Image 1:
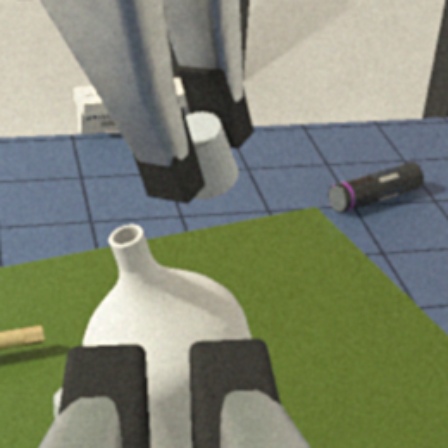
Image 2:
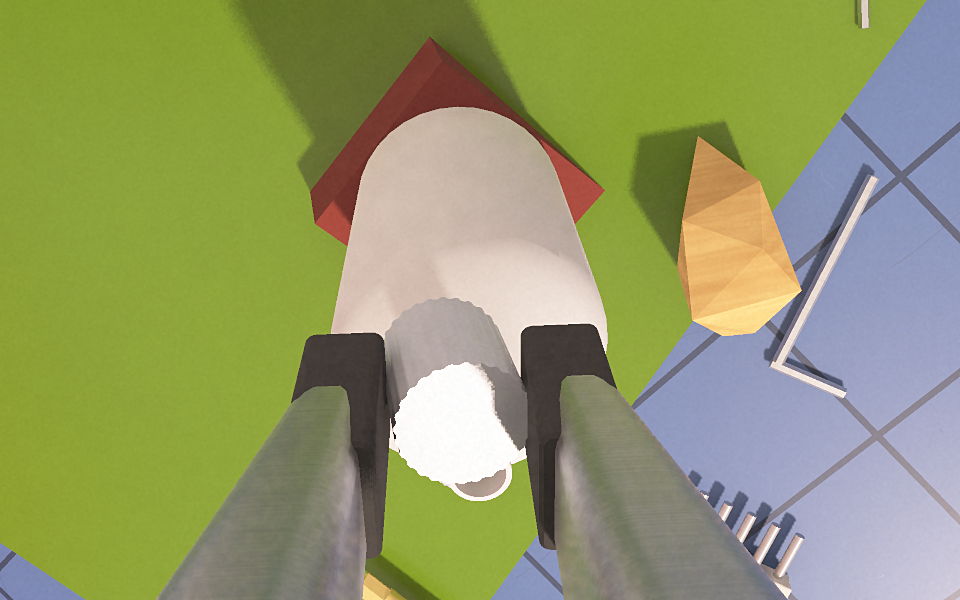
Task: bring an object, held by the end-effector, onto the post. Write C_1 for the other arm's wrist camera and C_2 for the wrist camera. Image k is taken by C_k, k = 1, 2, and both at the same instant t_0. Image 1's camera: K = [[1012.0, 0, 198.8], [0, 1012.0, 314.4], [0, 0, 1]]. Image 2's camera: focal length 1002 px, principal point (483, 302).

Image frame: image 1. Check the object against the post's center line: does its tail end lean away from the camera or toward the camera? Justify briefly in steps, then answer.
If it were straight, the object would be seen about 57° from end-on
It's seen about 51° from end-on
Its tail end leans 57 - 51 = 6° toward the camera, so its leading end points away from the camera
=> toward

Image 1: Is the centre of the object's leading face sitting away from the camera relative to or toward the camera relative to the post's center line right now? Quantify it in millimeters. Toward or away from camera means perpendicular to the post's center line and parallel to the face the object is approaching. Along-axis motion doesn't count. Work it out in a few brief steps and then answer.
Image 1: leading end at (211, 179), post at (125, 235)
Image 2: leading end at (441, 353), post at (479, 475)
Let g be the gap along the axis, d the offset away from image 1's camera, and s the offset to the right in image 1
s ≈ 31.2 mm
In image 1 it looks 6.9 mm out along the axis: 0.83 g + 0.56 d - 0.03 s = 6.9
In image 2 it looks -4.0 mm across the axis (right is positive): -0.73 d - 0.68 s = -4.0
Solving: g = 25.4 mm, d = -23.6 mm
=> toward, 23.6 mm

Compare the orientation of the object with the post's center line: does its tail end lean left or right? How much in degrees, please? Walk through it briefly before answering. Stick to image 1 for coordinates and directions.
Leading end at (211, 179)
10 mm back along its center line: (201, 154)
If it were straight, that would be at (203, 151)
The difference has a component of 3.1 px left
At about 3.4 px/mm, that's 3.1 / 3.4 = 0.9 mm
Its tail end leans asin(0.9 / 10) = 5° that way, so its leading end points right
=> left, 5 degrees
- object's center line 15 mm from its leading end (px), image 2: (459, 409)
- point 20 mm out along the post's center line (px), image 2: (485, 548)
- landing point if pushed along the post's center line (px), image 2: (440, 277)
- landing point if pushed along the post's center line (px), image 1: (230, 245)

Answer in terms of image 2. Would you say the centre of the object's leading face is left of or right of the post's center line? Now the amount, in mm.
left, 4.9 mm

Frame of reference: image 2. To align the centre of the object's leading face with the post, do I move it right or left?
right
